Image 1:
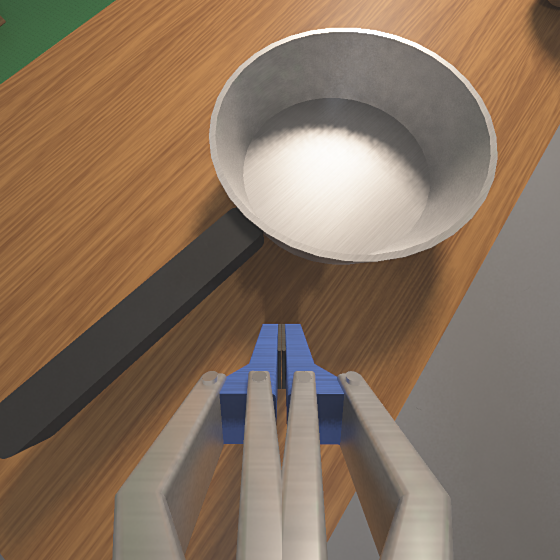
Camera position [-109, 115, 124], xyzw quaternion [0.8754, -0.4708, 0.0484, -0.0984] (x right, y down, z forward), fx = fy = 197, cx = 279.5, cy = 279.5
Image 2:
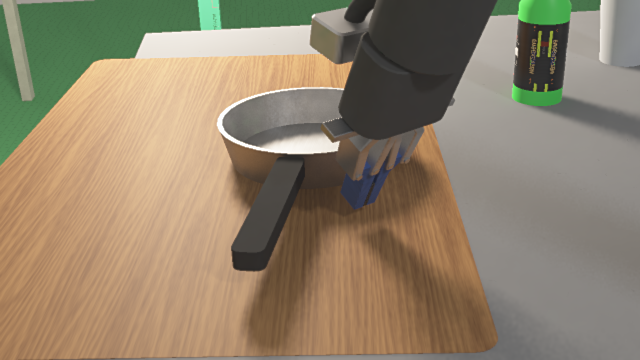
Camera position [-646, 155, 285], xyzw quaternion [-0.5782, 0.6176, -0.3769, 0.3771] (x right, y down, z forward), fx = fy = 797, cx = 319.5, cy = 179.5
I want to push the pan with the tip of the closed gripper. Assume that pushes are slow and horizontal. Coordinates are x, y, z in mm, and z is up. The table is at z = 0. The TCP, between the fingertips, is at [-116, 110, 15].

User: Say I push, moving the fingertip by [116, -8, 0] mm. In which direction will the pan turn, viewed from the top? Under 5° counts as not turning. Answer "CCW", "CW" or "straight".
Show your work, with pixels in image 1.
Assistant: The push goes from [281, 340] to [392, 187].
In image 1, it goes mostly up.
The center of mass is at [326, 171]. Projected to the push's height, it's at [327, 167].
The push's line passes right of the center of mass.
Pushing up, right of the center of mass, turns it counterclockwise.
Answer: CCW

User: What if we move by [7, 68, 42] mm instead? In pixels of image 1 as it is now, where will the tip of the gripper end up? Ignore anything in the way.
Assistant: [141, 227]

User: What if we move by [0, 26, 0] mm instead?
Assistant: [241, 312]

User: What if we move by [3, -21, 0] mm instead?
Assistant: [318, 358]

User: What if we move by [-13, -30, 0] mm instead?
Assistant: [318, 397]
